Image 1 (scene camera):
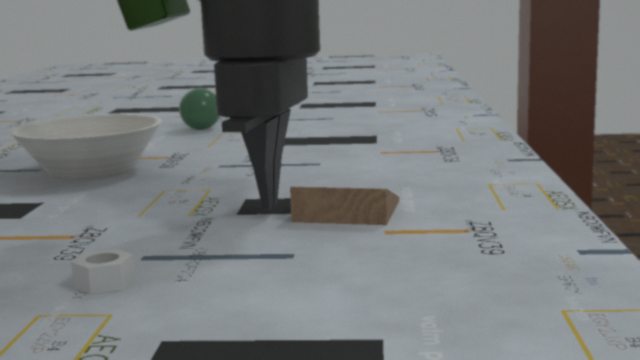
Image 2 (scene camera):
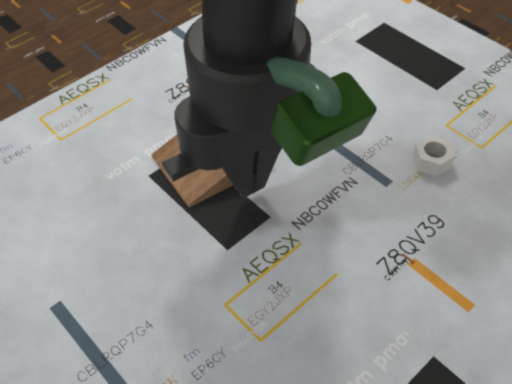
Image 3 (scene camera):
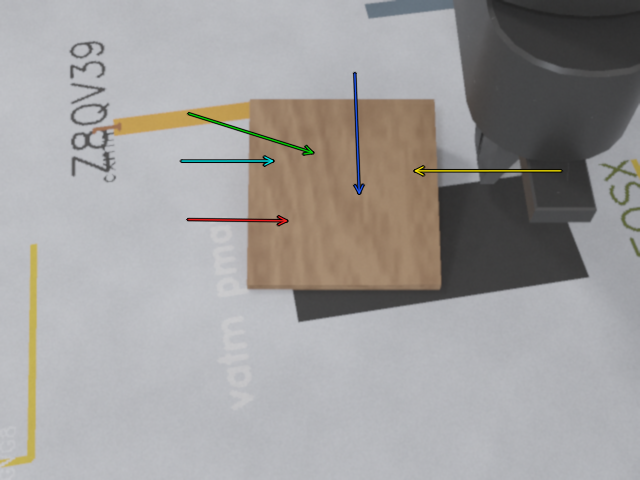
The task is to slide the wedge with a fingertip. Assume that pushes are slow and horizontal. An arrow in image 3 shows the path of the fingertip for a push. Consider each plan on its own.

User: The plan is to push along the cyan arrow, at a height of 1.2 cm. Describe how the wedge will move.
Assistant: It slides along with almost no turn.

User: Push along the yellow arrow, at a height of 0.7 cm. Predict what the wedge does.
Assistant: It slides along with almost no turn.
